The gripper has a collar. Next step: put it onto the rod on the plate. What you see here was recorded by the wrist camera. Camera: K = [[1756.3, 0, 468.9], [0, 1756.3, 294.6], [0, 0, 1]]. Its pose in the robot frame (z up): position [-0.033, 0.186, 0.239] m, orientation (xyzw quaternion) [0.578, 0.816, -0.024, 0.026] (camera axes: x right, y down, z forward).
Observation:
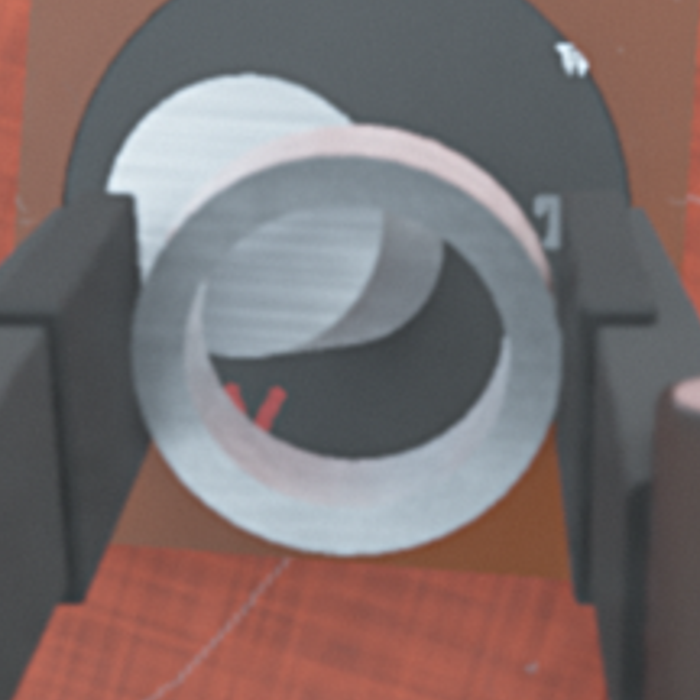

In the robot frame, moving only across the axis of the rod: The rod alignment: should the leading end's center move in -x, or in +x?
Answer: -x

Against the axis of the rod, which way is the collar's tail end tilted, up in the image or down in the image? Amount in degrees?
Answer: 20° down

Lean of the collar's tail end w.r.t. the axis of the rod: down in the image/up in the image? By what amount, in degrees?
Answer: 20° down
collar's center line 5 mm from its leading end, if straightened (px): (345, 322)

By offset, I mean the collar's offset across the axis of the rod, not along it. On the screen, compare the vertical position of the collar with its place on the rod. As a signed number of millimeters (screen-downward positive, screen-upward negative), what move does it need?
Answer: -9.3 mm

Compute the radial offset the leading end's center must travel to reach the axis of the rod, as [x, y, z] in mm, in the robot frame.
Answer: [-5.1, -13.3, 0.0]
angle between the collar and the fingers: 0°
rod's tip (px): (243, 216)

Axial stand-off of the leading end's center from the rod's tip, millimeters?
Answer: Unclear when looking along the axis: roughly 0 to 11 mm. A side view would help.
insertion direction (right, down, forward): [0.07, 0.01, 1.00]

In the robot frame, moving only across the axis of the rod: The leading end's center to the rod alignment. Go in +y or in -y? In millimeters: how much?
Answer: 13.3 mm -y

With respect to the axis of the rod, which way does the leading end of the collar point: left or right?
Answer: left

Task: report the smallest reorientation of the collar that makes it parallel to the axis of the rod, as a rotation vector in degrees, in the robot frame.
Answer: [10, -17, 0]
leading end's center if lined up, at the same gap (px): (225, 211)
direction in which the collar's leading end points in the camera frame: [0.00, -0.33, 0.94]
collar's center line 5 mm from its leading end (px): (349, 343)
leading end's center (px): (353, 321)
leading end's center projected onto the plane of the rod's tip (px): (365, 321)
